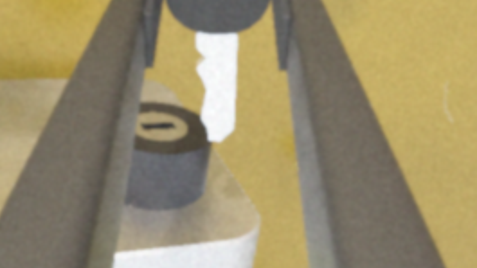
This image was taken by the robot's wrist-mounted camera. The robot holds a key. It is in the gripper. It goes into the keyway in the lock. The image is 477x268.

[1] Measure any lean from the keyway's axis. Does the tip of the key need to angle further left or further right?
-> Further left

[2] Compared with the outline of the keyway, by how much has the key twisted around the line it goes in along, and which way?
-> Clockwise, 20.7°.

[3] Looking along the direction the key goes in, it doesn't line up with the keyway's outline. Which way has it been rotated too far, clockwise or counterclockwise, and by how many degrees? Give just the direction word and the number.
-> clockwise 20.7

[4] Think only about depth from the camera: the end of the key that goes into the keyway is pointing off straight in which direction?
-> Away from the camera

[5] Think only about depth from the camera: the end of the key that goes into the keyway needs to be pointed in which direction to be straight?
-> Toward the camera

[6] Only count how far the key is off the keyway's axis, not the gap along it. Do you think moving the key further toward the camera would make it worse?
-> Yes

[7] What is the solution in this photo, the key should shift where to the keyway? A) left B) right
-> A

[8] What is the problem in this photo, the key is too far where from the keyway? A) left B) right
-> B

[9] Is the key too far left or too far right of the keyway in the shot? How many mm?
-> Right, 11.9 mm
